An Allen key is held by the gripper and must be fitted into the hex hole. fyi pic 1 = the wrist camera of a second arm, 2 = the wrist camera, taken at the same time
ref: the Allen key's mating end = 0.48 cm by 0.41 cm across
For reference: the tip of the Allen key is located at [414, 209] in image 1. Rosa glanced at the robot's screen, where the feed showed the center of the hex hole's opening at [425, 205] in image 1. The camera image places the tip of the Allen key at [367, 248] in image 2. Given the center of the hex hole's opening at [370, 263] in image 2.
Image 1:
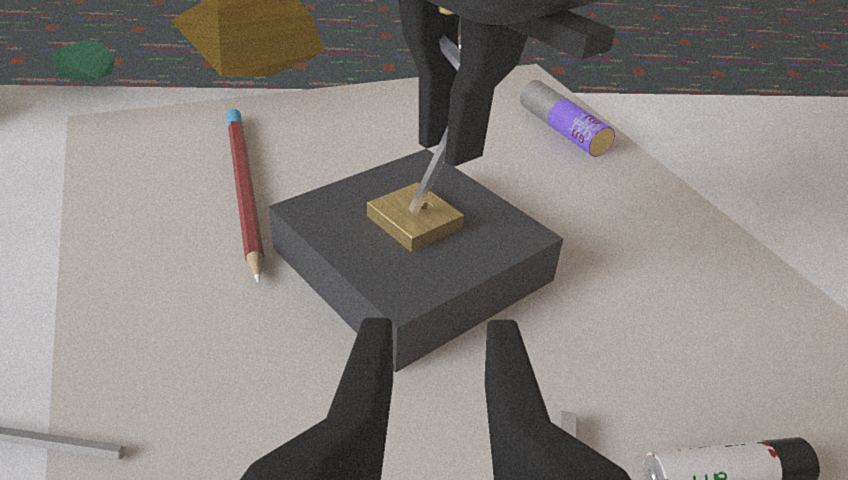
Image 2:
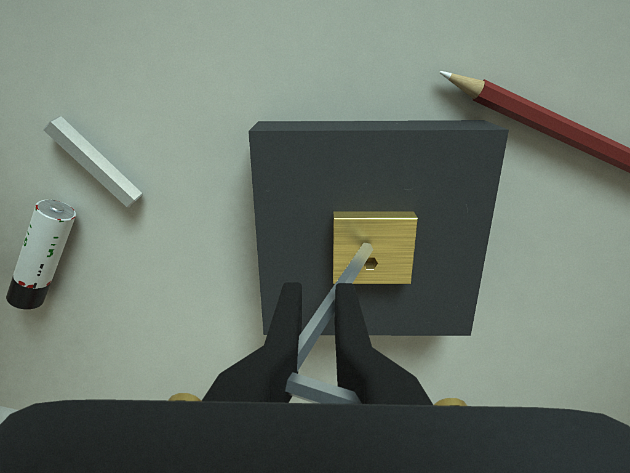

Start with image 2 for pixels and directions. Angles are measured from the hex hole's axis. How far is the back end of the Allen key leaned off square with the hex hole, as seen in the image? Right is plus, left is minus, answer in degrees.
-21.5°
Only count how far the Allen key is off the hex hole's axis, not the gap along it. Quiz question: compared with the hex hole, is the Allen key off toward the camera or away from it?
Toward it
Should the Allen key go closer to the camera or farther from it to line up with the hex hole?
Farther
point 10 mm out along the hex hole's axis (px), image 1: [426, 184]
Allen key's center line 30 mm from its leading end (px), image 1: [438, 159]
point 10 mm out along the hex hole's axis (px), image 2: [373, 277]
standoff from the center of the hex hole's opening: 2.1 mm
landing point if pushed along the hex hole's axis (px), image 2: [366, 245]
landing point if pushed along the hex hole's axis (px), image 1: [414, 213]
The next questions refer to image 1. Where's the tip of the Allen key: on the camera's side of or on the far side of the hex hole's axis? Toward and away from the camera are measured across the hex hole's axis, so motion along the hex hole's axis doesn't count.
camera's side
